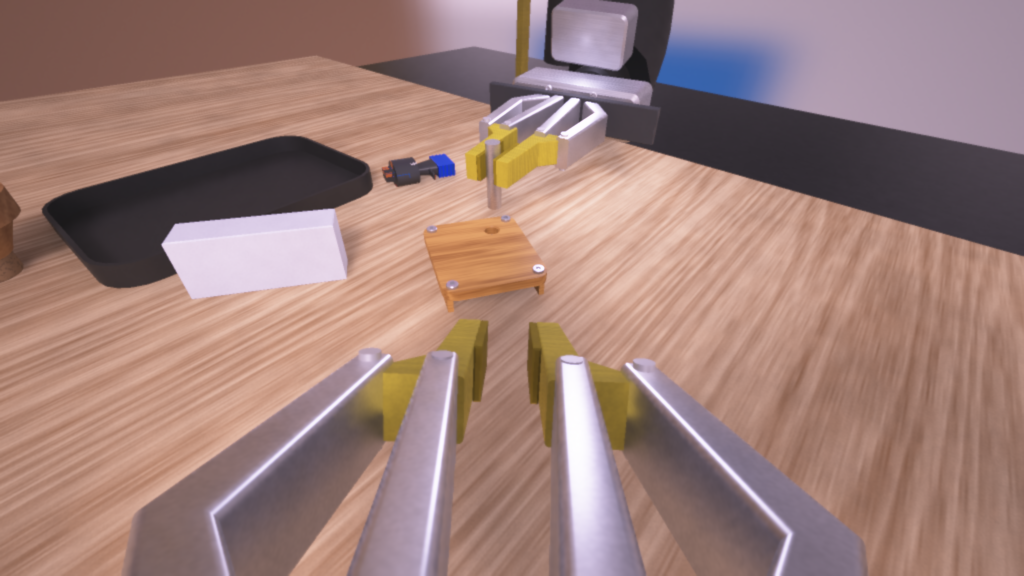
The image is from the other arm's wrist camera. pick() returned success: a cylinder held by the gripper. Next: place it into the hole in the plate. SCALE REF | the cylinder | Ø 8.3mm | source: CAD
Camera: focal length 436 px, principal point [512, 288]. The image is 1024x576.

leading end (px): [494, 206]
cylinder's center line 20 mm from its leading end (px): [493, 174]
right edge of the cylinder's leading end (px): [501, 206]
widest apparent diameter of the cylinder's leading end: 14 px
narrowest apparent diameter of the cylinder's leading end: 7 px
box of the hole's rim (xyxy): [484, 226, 498, 233]
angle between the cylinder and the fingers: 90.0°
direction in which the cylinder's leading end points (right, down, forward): [0.00, 0.76, 0.65]
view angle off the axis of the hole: 59.3°
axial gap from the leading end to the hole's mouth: 15.3 mm
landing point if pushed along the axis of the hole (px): [494, 228]
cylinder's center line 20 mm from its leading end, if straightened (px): [494, 174]
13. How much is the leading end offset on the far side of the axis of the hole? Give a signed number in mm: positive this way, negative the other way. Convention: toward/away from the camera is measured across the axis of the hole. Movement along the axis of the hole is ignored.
1.3
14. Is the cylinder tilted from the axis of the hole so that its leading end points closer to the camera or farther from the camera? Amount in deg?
1.9° farther
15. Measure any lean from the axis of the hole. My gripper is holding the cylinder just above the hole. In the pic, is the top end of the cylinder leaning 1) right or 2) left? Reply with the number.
2
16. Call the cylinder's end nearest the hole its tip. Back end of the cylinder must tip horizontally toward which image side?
Right
